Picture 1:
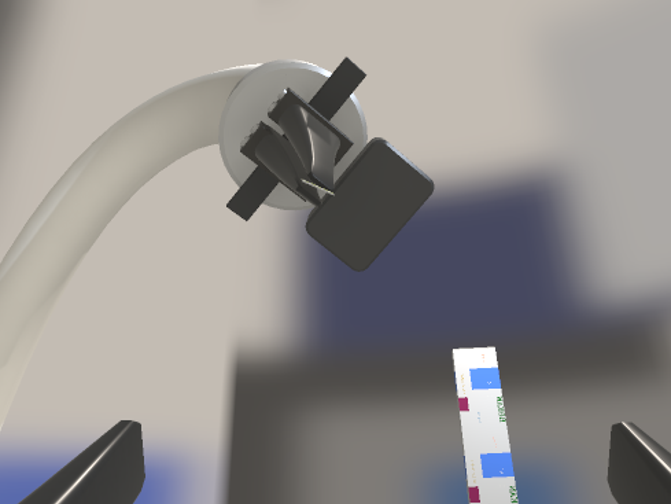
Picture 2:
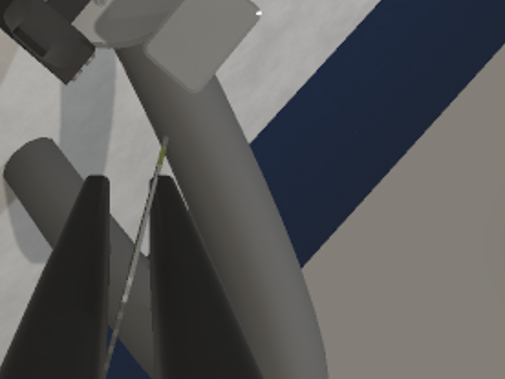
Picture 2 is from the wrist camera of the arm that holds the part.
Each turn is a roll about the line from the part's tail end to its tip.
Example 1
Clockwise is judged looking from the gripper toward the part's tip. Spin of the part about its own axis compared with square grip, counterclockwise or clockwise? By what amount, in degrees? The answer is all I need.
Clockwise, 15 degrees
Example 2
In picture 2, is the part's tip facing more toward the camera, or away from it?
Away
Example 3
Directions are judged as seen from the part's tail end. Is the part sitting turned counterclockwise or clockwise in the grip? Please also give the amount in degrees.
Clockwise, 15 degrees
